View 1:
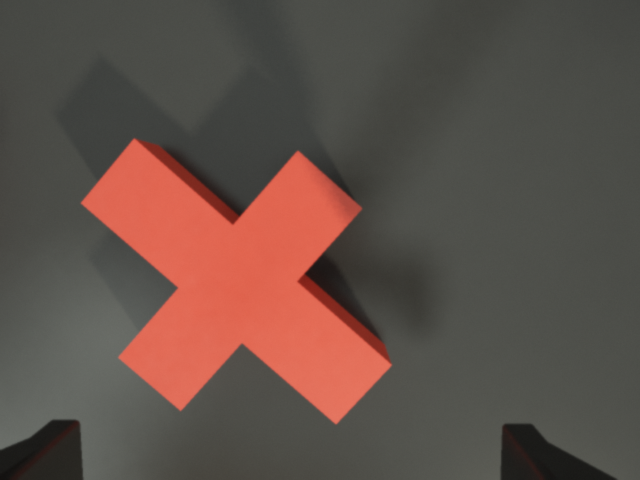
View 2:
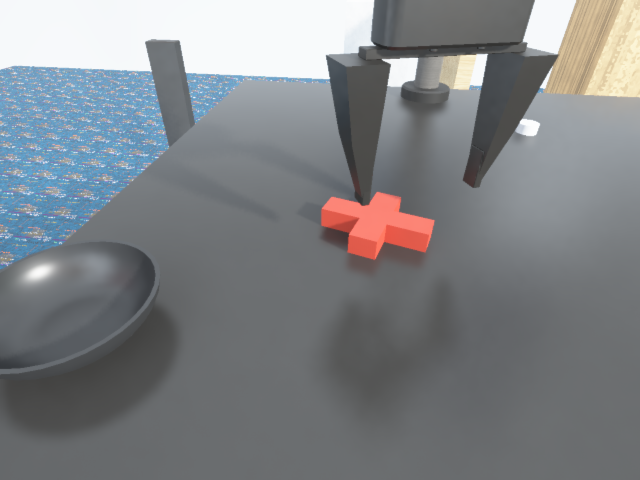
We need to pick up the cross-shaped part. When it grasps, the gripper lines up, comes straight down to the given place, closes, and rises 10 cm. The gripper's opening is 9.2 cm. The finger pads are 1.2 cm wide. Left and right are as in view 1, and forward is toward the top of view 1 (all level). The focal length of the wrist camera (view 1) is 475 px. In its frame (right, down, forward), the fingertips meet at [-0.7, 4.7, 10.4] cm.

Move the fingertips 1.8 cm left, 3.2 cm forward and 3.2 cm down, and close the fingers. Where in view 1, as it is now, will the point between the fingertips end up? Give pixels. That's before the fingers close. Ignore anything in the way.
[235, 284]

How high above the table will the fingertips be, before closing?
2.3 cm

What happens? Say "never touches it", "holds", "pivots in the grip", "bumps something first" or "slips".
never touches it
